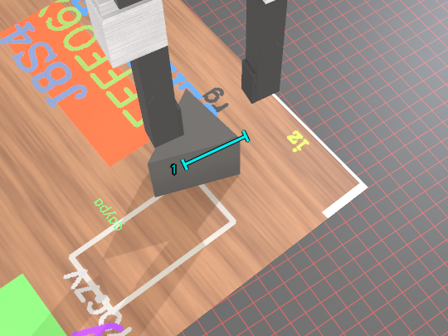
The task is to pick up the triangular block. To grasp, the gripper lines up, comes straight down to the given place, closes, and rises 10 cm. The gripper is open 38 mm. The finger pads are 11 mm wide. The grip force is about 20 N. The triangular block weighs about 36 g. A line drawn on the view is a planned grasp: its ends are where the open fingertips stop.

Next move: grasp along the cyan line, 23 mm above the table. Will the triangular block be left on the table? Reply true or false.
true
